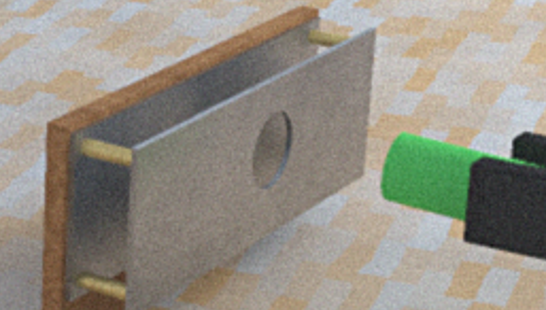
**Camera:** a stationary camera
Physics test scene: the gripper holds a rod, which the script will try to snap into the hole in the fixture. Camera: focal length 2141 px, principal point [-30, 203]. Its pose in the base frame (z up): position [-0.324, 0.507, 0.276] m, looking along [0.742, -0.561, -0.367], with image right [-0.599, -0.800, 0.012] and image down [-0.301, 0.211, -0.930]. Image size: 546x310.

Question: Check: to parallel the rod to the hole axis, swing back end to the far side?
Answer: no

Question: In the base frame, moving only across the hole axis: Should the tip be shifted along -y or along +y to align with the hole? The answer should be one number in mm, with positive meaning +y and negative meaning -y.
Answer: 1.5

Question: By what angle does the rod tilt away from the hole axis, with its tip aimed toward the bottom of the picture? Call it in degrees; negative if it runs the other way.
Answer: -1.4

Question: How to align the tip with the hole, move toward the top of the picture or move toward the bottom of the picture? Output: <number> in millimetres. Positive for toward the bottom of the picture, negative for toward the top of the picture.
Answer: 4.0

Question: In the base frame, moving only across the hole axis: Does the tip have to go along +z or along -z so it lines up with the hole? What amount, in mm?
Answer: -z, 3.7 mm

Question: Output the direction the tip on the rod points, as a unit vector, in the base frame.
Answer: [0.94, 0.33, 0.04]

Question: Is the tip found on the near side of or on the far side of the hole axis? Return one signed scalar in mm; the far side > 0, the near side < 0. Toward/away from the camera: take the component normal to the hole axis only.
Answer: 0.1

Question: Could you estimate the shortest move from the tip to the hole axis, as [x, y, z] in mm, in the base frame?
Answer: [-0.5, 1.5, -3.7]
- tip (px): [395, 166]
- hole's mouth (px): [272, 150]
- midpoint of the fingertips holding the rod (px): [494, 185]
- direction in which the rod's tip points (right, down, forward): [-0.83, -0.25, 0.50]
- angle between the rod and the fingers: 4.0 deg
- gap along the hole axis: 41.2 mm
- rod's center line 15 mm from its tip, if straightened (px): [441, 177]
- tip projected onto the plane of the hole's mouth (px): [275, 137]
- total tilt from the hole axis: 3.4 deg
